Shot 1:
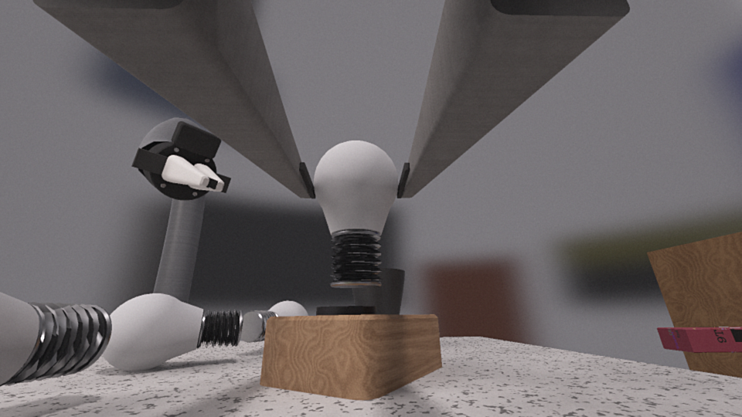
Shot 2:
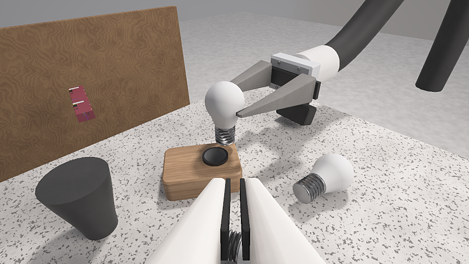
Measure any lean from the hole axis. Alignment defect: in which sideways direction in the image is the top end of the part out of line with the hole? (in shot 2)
Right
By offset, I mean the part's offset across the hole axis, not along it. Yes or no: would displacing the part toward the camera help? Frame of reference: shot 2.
Yes
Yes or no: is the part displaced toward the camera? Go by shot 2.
No
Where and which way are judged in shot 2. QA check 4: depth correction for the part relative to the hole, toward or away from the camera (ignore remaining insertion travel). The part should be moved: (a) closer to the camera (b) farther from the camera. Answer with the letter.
a
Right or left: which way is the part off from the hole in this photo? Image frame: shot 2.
It's off to the right.
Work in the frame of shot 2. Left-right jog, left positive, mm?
14 mm
